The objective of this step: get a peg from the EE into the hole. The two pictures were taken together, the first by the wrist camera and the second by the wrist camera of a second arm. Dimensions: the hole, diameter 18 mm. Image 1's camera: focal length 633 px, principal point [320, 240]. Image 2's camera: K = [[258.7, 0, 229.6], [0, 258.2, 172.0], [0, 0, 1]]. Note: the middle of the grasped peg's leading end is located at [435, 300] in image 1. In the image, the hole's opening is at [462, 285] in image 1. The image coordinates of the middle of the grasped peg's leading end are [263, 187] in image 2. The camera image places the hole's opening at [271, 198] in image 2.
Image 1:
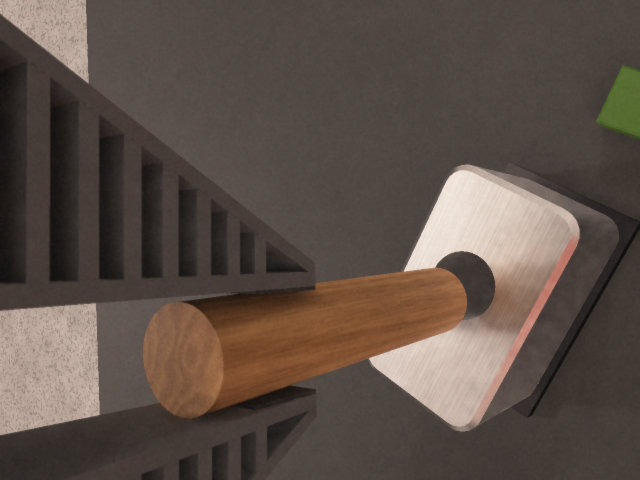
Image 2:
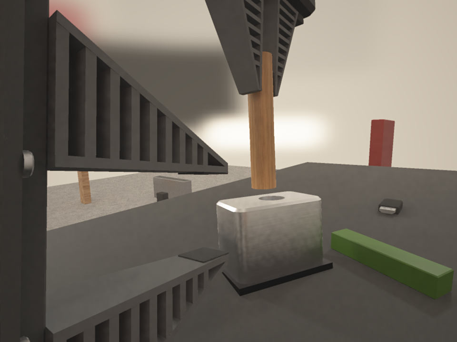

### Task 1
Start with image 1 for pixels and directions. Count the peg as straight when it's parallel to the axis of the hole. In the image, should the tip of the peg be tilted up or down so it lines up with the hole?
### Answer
down
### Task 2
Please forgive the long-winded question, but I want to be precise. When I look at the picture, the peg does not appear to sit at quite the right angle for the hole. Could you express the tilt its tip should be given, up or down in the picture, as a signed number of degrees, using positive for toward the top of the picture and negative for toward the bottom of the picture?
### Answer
-2°
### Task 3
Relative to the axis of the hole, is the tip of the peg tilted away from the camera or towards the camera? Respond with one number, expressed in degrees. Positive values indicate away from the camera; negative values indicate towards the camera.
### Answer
1
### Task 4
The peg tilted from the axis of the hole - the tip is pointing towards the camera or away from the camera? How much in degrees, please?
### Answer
Away, 1°
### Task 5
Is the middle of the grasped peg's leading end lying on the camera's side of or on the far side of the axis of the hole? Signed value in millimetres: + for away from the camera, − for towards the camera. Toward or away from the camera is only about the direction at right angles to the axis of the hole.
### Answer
4.1
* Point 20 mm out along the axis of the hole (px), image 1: [426, 289]
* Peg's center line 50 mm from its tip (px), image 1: [323, 326]
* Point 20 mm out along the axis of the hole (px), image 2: [270, 169]
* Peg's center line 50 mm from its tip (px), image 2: [261, 112]
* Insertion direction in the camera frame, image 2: [0.06, 1.00, 0.07]
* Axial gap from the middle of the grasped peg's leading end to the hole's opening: 7.9 mm
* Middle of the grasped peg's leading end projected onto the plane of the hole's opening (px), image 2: [264, 198]
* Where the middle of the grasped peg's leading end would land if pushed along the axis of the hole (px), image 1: [449, 298]
